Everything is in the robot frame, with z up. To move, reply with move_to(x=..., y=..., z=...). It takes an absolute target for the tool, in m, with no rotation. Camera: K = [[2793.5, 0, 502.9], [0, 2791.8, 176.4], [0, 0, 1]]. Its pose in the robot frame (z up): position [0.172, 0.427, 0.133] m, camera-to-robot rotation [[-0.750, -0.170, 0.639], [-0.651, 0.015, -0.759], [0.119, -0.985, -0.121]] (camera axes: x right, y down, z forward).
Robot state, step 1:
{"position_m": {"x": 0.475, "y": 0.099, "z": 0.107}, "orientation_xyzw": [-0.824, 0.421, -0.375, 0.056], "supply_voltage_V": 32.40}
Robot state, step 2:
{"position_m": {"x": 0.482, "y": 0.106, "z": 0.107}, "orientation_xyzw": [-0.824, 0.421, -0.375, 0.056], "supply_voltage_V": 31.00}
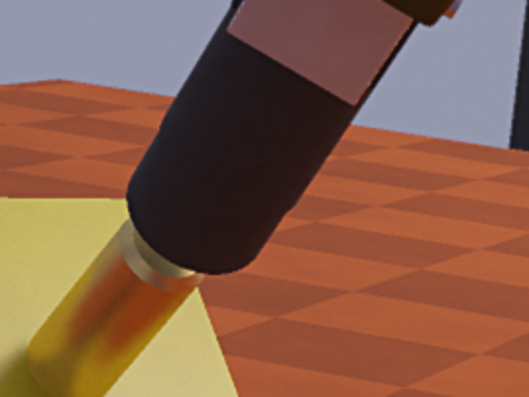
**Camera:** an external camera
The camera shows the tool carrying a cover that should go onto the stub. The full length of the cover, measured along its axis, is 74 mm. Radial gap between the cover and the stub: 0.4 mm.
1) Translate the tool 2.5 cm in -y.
move_to(x=0.482, y=0.081, z=0.107)

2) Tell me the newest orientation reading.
[-0.824, 0.421, -0.375, 0.056]

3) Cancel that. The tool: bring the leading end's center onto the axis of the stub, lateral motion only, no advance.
move_to(x=0.483, y=0.105, z=0.108)
